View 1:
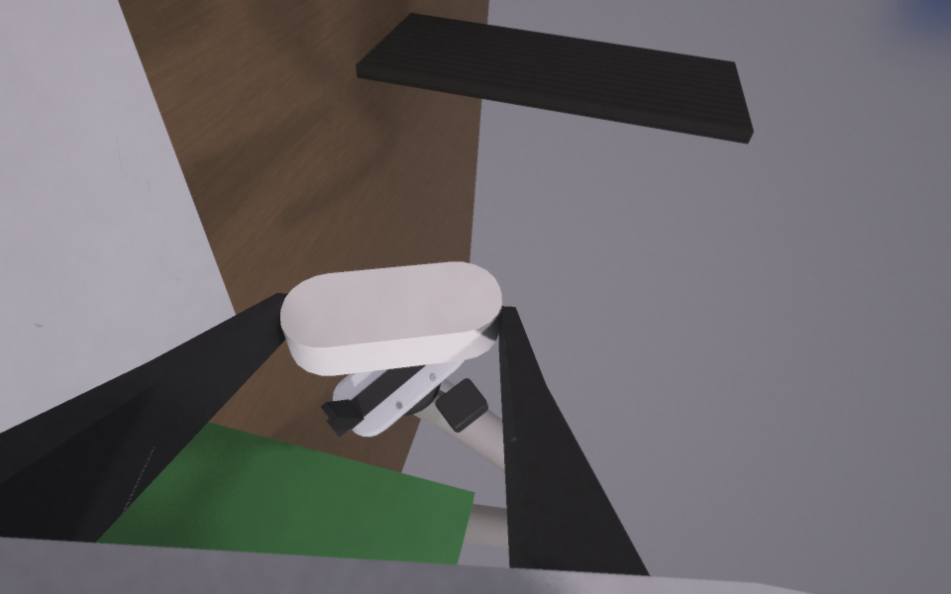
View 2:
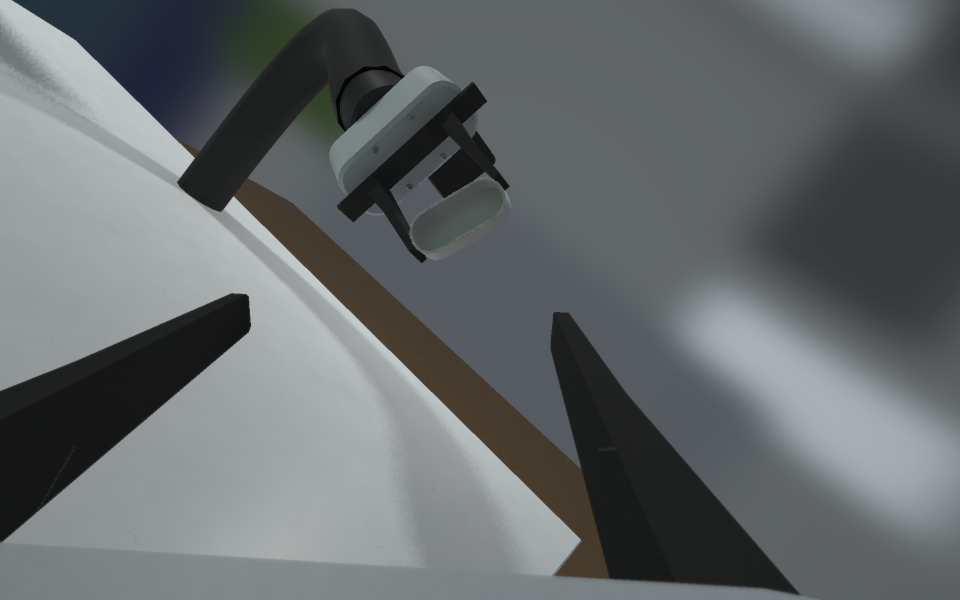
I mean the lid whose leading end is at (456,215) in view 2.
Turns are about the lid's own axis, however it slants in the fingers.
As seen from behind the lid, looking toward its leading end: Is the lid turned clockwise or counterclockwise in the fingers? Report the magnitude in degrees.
12 deg counterclockwise
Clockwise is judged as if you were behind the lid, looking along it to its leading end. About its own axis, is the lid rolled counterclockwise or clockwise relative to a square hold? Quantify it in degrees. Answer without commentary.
12 deg counterclockwise
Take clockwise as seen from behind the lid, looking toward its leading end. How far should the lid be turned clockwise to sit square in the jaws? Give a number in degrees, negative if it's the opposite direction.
+12
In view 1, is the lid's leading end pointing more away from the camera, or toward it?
away
